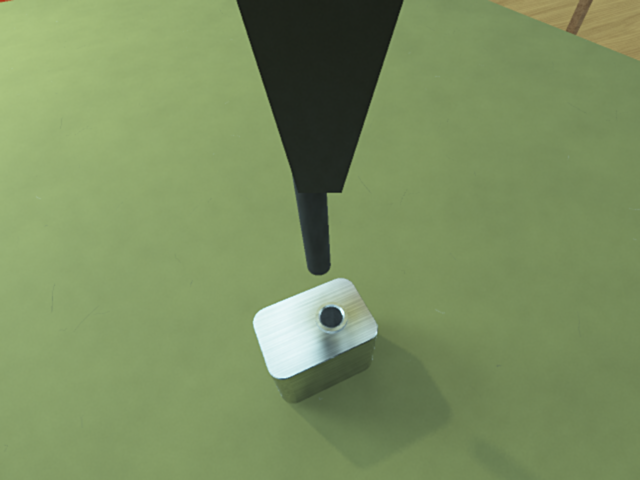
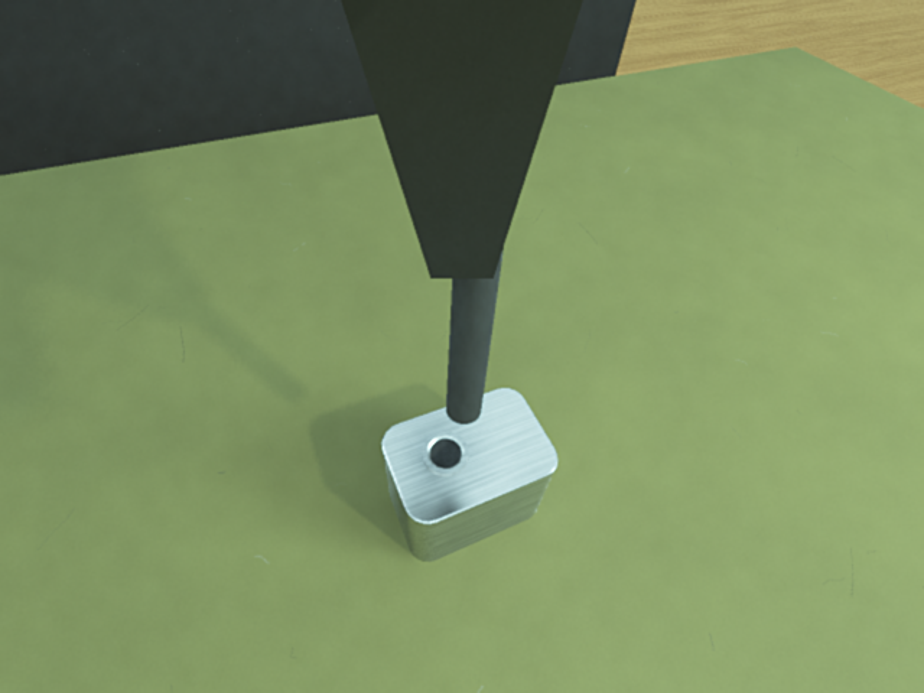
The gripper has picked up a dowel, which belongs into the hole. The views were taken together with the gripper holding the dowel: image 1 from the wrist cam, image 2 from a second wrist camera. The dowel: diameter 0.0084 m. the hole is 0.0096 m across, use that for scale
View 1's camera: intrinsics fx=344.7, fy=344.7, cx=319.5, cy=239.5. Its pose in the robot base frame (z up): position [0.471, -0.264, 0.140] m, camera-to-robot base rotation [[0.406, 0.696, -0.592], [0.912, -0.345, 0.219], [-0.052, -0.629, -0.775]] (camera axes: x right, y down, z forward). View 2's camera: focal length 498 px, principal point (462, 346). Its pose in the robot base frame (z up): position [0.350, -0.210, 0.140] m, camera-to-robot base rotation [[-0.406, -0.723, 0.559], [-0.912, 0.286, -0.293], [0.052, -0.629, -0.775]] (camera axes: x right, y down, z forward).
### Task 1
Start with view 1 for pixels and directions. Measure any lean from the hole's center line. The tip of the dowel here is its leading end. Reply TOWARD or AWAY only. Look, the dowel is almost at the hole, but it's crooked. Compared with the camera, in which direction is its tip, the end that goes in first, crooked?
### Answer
AWAY
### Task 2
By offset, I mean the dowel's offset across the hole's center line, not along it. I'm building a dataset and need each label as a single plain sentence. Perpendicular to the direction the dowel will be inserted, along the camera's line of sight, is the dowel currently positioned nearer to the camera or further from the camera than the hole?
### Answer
It is positioned further from the camera.
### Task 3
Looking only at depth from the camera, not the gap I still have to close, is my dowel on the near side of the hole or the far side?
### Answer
It's on the far side.
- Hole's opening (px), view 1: (331, 316)
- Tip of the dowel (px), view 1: (318, 265)
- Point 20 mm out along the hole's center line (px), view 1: (329, 291)
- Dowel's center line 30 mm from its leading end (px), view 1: (313, 211)
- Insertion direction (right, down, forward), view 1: [0.05, 0.63, 0.78]
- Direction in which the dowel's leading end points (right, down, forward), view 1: [0.05, 0.57, 0.82]
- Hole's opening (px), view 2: (445, 451)
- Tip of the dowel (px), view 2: (463, 409)
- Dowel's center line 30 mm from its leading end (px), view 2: (472, 316)
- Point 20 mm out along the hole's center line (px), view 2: (447, 415)
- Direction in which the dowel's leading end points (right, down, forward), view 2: [-0.05, 0.69, 0.73]
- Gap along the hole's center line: 30.5 mm
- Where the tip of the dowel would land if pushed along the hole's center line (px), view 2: (457, 466)
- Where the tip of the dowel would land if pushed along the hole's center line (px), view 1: (322, 306)
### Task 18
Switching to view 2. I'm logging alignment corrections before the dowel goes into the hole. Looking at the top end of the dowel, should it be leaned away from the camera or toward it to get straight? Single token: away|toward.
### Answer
toward
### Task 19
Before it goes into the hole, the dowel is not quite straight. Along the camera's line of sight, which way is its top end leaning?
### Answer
Away from the camera
